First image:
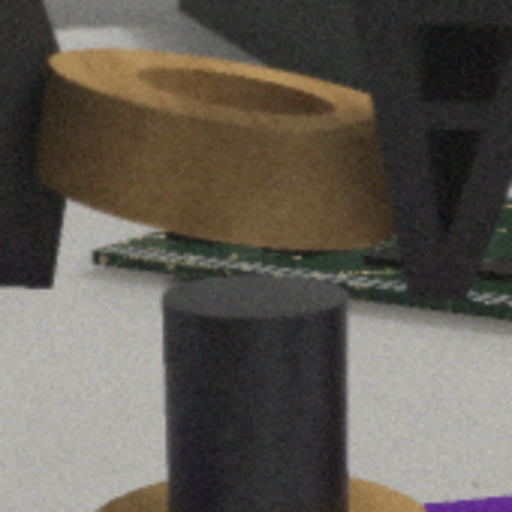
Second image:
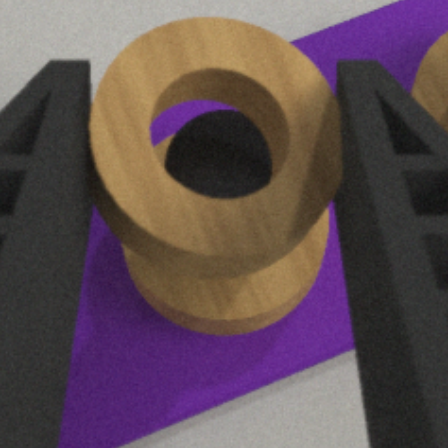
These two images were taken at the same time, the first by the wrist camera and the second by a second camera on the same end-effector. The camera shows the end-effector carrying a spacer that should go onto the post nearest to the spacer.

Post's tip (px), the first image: [255, 295]
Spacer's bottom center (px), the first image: [217, 198]
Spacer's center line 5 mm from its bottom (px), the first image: [230, 120]
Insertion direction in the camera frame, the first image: [0.00, 0.96, 0.26]
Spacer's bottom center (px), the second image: [206, 161]
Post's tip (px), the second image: [225, 164]
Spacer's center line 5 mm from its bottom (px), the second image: [216, 140]
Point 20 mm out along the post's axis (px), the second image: [227, 75]
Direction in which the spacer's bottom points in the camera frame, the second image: [-0.18, 0.36, 0.91]
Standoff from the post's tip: 6.7 mm
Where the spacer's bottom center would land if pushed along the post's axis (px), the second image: [206, 187]
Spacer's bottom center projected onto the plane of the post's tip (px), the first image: [220, 303]

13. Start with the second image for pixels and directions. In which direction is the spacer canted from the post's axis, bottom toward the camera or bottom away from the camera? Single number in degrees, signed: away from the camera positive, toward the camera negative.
0

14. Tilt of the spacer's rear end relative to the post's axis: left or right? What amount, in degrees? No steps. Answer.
11 degrees right

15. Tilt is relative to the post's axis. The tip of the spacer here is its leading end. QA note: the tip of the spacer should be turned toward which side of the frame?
Right

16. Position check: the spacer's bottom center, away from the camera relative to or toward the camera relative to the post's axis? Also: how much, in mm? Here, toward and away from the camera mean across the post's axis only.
2.4 mm toward

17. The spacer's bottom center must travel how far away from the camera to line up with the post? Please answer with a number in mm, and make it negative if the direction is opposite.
2.4

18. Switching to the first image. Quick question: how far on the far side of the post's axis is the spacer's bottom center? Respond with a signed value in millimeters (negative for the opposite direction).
-2.0

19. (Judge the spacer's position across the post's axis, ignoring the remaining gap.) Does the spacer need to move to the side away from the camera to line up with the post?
Yes

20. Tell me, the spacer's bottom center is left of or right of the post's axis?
Left

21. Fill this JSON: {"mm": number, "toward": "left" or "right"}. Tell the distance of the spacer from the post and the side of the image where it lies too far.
{"mm": 2.2, "toward": "left"}
